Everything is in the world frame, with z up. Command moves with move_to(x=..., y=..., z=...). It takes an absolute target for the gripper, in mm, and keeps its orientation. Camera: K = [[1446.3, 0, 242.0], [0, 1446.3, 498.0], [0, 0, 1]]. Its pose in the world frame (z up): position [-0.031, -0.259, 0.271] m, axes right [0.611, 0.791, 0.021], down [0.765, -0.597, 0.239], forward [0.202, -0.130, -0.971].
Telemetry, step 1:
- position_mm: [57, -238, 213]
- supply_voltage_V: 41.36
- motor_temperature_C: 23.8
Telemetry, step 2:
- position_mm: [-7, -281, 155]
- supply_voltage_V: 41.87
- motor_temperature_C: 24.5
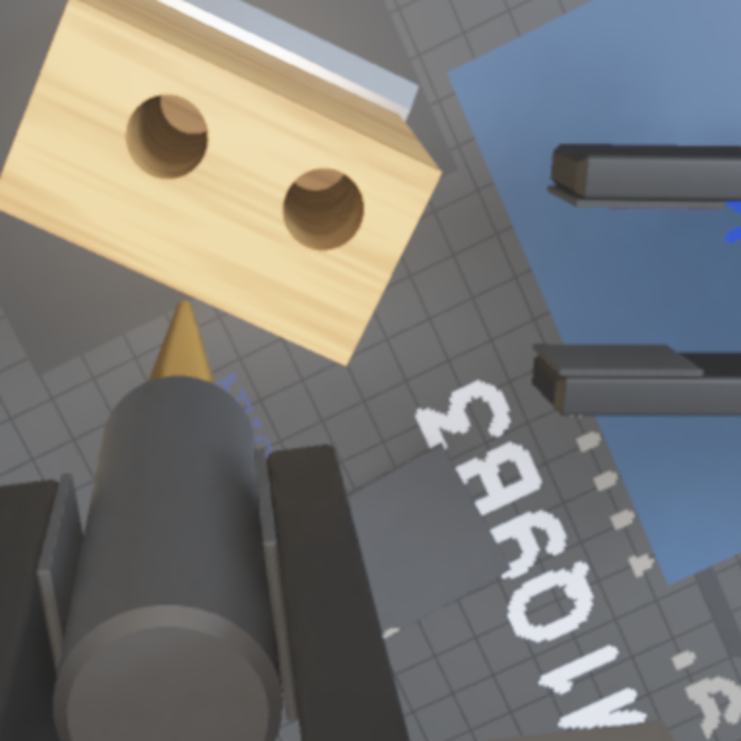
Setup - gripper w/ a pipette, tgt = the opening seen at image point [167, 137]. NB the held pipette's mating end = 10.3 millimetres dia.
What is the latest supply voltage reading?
41.87 V
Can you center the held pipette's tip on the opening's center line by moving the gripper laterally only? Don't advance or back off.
move_to(x=-26, y=-269, z=157)
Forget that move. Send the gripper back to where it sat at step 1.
move_to(x=57, y=-238, z=213)
